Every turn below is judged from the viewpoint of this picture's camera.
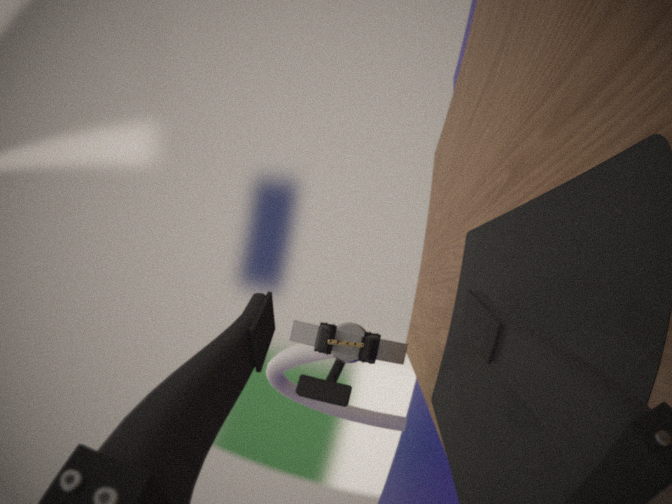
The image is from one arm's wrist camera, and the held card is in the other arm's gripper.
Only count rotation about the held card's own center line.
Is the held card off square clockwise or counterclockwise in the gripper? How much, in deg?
Counterclockwise, 6°
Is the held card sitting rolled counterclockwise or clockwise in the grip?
Counterclockwise
